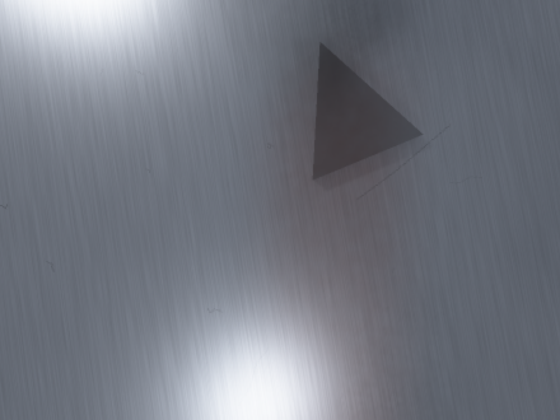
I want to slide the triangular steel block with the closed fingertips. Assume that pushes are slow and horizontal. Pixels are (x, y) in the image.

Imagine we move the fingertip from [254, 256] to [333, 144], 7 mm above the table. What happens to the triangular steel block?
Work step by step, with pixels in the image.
In the image, it goes mostly up.
The center of mass is at [351, 119].
The push's line passes through the center of mass.
Pushing up, through the center of mass, slides it with almost no turn.
Answer: It slides along with almost no turn.
